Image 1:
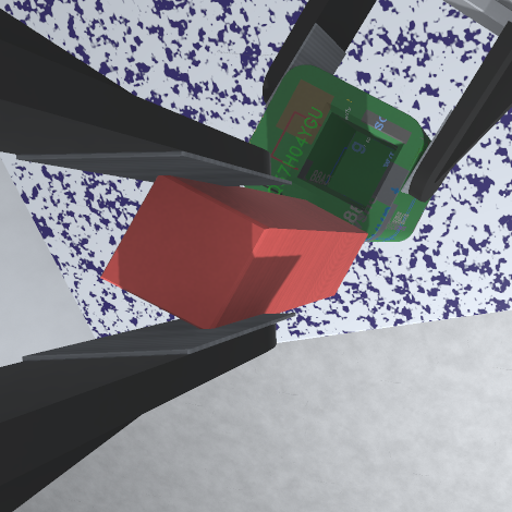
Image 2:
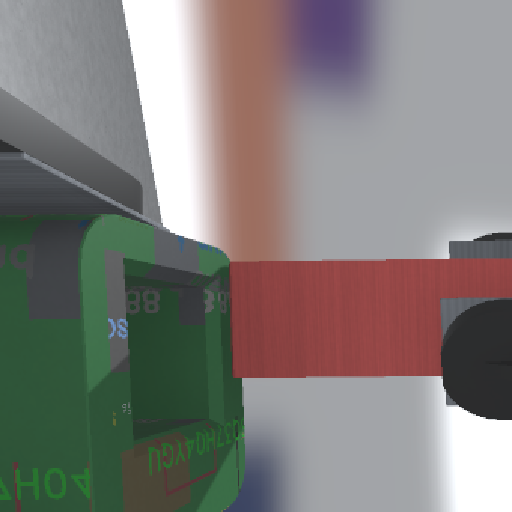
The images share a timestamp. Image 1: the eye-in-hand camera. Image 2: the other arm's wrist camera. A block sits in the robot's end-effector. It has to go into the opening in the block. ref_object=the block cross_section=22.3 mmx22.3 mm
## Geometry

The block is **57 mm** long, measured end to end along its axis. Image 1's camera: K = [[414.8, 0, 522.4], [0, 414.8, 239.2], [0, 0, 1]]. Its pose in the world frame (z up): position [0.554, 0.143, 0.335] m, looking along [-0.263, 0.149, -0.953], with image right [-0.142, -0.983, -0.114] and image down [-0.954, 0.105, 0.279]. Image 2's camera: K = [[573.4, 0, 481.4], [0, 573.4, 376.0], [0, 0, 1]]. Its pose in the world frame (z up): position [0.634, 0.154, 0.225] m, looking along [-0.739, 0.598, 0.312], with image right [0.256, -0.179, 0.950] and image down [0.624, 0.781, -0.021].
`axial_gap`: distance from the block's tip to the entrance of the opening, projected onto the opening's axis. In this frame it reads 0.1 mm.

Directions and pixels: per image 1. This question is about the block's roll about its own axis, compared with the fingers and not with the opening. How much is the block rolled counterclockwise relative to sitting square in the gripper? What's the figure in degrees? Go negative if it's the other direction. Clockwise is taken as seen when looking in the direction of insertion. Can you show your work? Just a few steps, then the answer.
Across its tip, its midline runs from (304, 276) to (337, 218)
Square in the fingers, that would run from (322, 280) to (320, 214)
So it's rolled about 30° clockwise
So: -30
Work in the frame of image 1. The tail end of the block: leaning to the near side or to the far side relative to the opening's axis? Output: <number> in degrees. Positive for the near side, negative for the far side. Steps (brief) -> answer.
If it were straight, the block would be seen about 23° from end-on
It's seen about 23° from end-on
Its tail end leans 23 - 23 = 0°
So: 0
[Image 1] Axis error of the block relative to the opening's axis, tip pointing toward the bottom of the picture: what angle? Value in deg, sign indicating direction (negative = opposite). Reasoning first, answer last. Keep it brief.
Tip at (321, 247)
50 mm back along its center line: (209, 251)
If it were straight, that would be at (209, 251)
The difference has a component of 0.0 px toward the bottom of the picture
At about 5.05 px/mm, that's 0.0 / 5.05 = 0.0 mm
Its tail end leans asin(0.0 / 50) = 0° that way
So: 0
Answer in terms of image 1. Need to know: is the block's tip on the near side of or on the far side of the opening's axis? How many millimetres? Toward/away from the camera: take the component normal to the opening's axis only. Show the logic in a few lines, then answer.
Image 1: tip at (321, 247), opening at (345, 160)
Image 2: tip at (253, 322), opening at (182, 355)
Let g be the gap along the axis, d the offset away from image 1's camera, and s the offset downward in image 1
s ≈ 28.8 mm
In image 1 it looks -5.3 mm out along the axis: 0.39 g + 0.89 d - 0.23 s = -5.3
In image 2 it looks 13.4 mm out along the axis: 0.88 g + 0.14 d + 0.45 s = 13.4
Solving: g = 0.3 mm, d = 1.4 mm
So: 1.4 mm to the far side
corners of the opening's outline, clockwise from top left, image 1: (329, 110), (396, 145), (361, 211), (293, 176)
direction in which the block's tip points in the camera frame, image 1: [-0.04, 0.00, 1.00]
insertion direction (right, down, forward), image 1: [-0.04, 0.00, 1.00]
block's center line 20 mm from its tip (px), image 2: (347, 321)
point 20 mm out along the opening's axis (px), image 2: (305, 354)
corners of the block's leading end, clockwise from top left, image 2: (228, 264), (270, 278), (273, 370), (232, 375)
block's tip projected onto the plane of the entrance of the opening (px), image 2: (252, 322)
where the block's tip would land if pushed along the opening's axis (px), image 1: (321, 247)
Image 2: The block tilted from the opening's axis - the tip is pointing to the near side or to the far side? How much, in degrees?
0°
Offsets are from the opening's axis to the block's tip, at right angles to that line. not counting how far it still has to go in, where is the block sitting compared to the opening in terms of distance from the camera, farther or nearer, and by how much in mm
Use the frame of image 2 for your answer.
farther, 28.3 mm
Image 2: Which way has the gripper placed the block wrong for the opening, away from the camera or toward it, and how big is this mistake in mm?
Away from the camera, 28.3 mm.
